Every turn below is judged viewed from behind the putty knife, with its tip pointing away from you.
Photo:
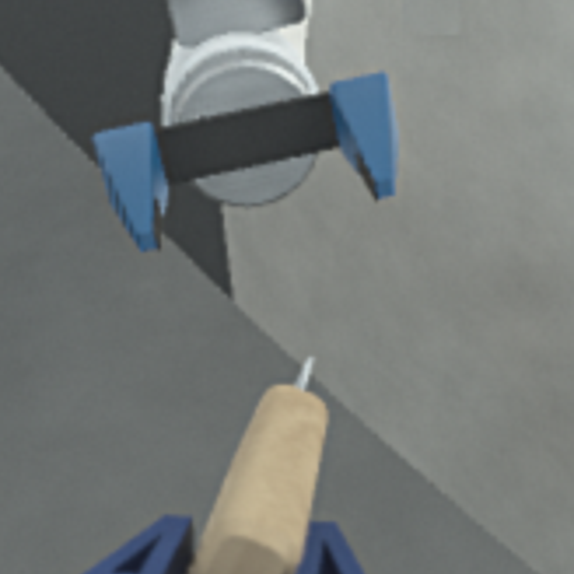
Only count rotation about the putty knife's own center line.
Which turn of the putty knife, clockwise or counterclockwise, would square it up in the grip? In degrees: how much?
25 degrees counterclockwise
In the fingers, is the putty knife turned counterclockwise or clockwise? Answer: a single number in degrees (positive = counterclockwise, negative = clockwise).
-25
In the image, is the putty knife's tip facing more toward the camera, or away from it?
away
